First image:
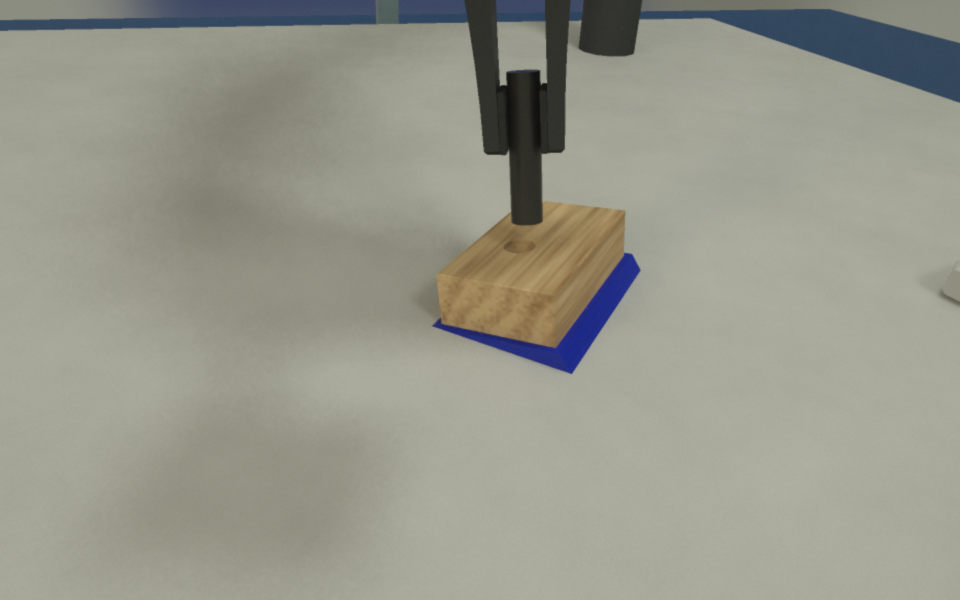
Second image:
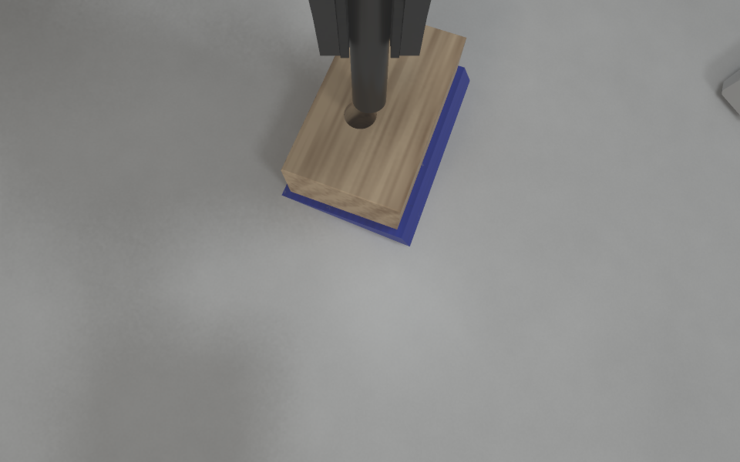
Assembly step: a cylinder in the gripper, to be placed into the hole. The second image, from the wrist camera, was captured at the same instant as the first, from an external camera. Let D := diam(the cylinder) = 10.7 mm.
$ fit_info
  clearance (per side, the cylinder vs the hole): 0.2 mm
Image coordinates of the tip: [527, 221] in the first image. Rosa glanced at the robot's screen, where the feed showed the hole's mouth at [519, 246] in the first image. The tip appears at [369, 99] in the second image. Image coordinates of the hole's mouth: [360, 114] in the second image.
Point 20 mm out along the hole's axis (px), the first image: [516, 191]
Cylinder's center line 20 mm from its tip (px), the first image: [525, 161]
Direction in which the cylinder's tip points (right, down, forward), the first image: [0.05, 0.92, 0.39]
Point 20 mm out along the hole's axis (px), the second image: [358, 77]
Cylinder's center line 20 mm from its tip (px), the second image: [369, 50]
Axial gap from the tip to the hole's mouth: 9.5 mm
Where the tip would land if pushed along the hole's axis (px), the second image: [369, 115]
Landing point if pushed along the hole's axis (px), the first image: [528, 246]

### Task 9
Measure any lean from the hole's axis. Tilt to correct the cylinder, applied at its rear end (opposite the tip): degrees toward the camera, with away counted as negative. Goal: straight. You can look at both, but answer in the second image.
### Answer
6.2°

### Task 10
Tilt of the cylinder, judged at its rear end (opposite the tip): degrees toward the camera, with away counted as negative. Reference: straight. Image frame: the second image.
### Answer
-6.2°

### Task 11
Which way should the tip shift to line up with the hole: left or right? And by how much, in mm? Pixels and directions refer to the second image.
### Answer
3.0 mm left

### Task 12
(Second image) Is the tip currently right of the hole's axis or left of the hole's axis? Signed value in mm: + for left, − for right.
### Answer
-3.0

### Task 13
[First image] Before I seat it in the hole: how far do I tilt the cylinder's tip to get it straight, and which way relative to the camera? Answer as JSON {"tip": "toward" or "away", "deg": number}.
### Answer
{"tip": "away", "deg": 6.2}

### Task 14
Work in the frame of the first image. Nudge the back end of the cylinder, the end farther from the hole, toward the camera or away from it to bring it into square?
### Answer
Toward the camera
